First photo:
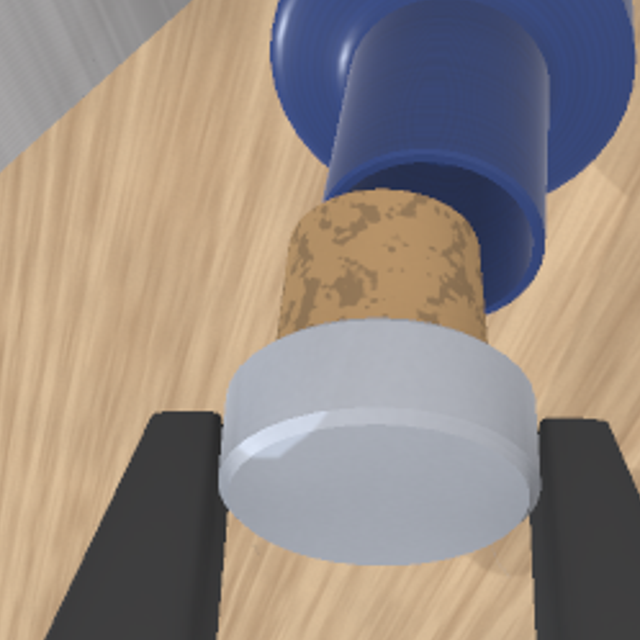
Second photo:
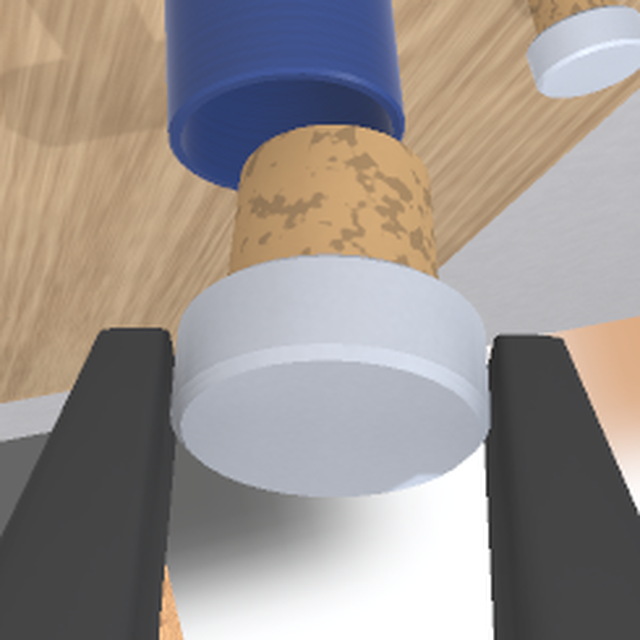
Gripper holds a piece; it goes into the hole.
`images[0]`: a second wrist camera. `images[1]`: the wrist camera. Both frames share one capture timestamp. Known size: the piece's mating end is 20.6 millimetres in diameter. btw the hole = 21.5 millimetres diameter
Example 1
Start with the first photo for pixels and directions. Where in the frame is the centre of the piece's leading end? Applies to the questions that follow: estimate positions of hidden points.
(384, 253)
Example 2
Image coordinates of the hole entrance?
(430, 244)
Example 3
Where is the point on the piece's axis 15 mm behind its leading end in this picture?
(381, 377)
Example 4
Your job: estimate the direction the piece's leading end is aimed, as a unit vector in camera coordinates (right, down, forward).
[0.01, -0.85, 0.53]
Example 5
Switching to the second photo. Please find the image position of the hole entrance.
(287, 139)
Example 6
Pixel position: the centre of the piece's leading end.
(334, 187)
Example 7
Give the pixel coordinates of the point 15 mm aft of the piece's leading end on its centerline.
(332, 310)
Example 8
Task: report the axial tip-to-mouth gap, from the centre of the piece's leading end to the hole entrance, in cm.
0.46
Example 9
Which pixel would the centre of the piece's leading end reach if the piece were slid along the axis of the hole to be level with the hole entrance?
(331, 148)
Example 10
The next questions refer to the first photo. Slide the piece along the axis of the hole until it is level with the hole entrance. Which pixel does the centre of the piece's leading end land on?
(388, 224)
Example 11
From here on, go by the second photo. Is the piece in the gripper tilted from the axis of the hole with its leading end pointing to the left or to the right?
right
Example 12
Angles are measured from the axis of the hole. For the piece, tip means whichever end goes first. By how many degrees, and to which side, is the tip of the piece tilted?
4.8° to the right
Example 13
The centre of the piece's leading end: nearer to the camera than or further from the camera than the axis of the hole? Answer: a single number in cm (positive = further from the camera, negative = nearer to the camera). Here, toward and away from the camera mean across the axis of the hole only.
0.24
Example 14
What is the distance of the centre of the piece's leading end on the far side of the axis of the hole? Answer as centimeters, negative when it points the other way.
0.24
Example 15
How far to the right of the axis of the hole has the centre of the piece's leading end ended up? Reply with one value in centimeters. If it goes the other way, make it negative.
0.44
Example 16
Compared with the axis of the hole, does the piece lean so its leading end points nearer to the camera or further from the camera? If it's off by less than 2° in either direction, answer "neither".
further
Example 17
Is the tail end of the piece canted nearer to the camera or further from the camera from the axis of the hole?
nearer
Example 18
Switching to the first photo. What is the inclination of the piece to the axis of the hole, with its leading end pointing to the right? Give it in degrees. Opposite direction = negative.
-5.7
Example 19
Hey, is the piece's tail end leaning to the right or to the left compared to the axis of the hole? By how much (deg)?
5.7° right
